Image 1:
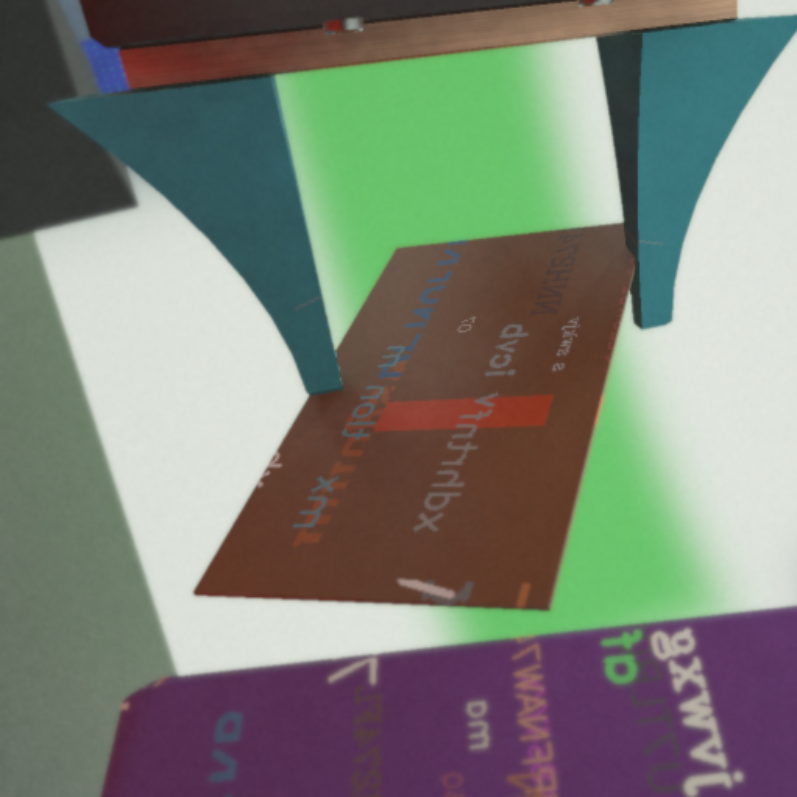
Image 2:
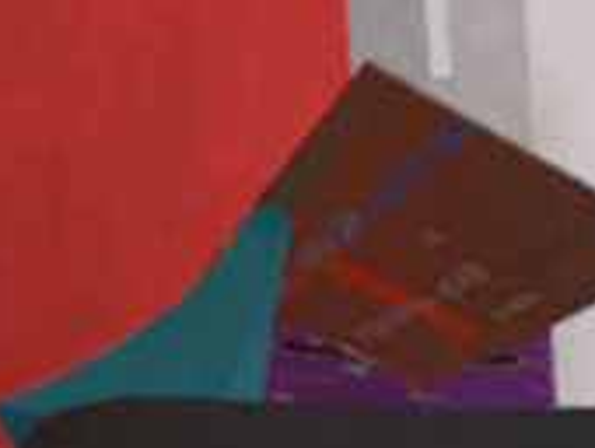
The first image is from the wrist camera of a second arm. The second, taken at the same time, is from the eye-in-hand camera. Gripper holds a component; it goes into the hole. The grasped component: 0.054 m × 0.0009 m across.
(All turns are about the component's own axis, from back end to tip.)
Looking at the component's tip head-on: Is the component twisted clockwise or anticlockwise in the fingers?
anticlockwise
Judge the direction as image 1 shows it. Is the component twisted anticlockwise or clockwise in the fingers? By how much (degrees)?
16° anticlockwise
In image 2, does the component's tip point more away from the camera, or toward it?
away
